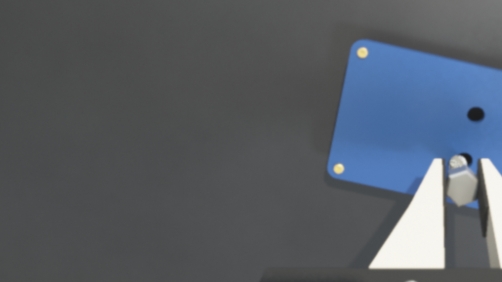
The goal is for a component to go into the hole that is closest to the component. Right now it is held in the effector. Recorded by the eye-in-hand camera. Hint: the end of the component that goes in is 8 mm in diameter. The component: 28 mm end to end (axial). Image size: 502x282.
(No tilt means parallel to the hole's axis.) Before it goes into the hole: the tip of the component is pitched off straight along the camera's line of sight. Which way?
Away from the lens
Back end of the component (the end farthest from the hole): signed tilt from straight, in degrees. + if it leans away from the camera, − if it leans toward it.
-9°
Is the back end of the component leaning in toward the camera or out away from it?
toward
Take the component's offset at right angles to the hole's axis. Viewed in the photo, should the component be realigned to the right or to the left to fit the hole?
Right
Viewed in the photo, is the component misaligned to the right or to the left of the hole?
Left
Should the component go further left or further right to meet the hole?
right
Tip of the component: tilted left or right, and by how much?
Left by 2°
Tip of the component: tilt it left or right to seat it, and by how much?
Right by 2°
